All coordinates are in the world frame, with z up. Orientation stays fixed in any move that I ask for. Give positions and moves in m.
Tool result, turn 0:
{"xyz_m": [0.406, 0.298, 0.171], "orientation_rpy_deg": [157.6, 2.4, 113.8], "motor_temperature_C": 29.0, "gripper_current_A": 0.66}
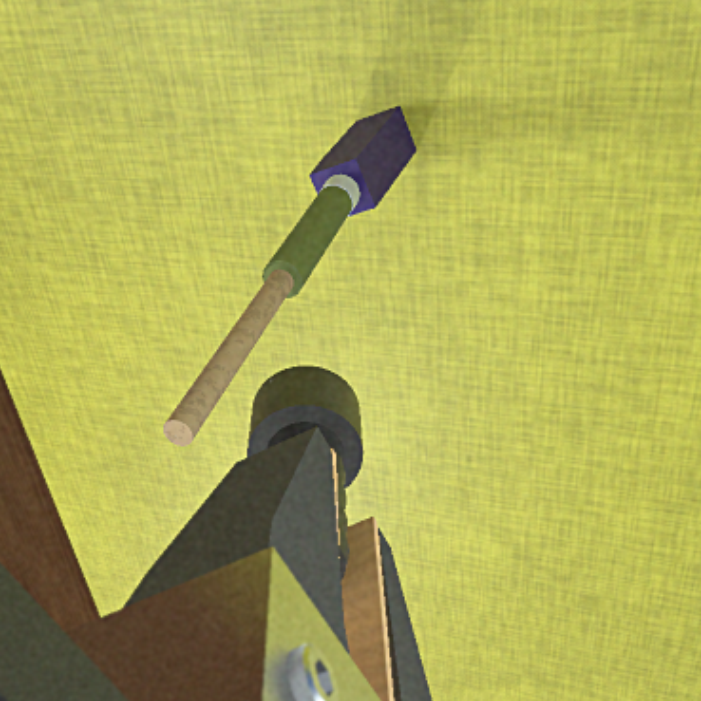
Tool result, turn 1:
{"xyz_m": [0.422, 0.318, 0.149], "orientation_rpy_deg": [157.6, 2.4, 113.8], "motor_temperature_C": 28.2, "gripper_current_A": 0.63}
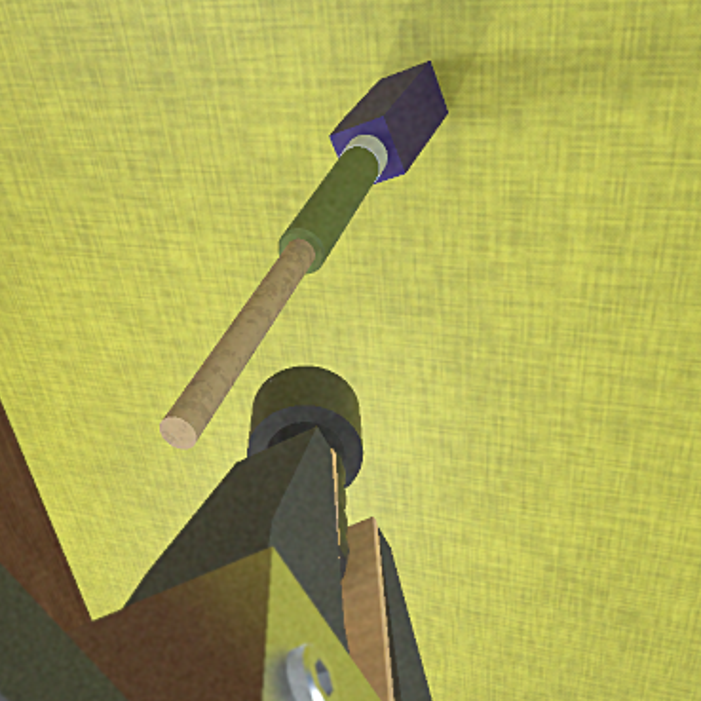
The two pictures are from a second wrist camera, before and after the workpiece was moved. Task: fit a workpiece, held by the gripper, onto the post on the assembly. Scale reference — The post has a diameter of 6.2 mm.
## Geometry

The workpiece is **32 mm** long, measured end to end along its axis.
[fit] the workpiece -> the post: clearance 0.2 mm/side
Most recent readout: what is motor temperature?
28.2 C

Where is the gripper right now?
[0.422, 0.318, 0.149]

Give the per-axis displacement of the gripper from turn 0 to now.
[0.016, 0.020, -0.022]

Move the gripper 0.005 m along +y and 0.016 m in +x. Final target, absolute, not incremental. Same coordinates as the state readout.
[0.438, 0.323, 0.149]
